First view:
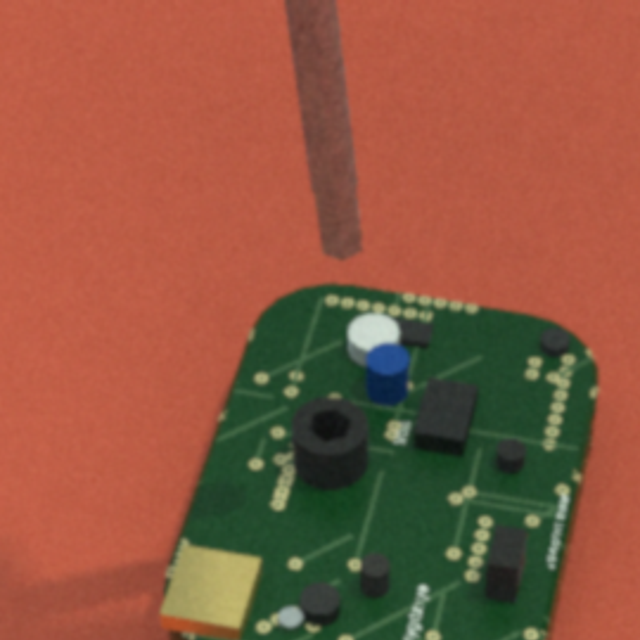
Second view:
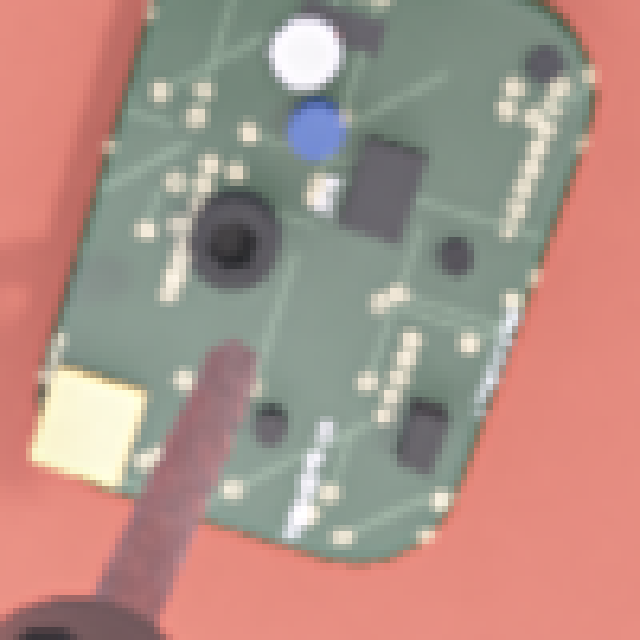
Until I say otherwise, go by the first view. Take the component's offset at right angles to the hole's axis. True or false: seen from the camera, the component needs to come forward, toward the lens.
False
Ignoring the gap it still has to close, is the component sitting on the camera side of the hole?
Yes
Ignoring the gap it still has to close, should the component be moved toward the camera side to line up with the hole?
No
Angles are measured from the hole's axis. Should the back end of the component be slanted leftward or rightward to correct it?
It should be slanted rightward.
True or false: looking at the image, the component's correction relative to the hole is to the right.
False
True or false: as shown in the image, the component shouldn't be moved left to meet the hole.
False
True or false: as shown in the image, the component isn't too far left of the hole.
True
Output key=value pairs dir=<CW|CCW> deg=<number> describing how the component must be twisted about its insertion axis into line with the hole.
dir=CW deg=14.4
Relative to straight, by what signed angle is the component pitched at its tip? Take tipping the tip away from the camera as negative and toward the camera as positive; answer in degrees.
-3.6°
